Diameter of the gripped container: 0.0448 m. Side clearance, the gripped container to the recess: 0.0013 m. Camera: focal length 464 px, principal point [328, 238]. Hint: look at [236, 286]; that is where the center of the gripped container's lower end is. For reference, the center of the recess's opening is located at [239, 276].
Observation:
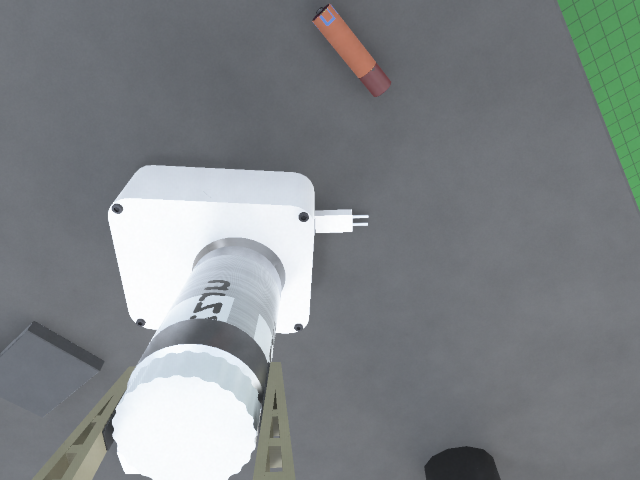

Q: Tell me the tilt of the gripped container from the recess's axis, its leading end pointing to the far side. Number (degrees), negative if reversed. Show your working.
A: Leading end at [236, 286]
50 mm back along its center line: [216, 343]
If it were straight, that would be at [219, 364]
The difference has a component of 18.4 px to the near side
At about 1.73 px/mm, that's 18.4 / 1.73 = 10.6 mm
Its back end leans asin(10.6 / 50) = 12° that way, so its leading end points to the far side
=> 12
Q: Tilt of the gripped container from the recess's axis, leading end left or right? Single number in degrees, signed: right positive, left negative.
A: 3
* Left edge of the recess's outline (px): [192, 266]
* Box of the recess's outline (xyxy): [192, 237, 285, 310]
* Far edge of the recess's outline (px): [231, 309]
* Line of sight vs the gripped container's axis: 28 degrees
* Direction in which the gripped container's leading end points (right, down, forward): [-0.03, -0.35, 0.94]
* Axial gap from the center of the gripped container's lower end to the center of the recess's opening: 8.4 mm
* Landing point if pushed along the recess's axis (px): [238, 275]
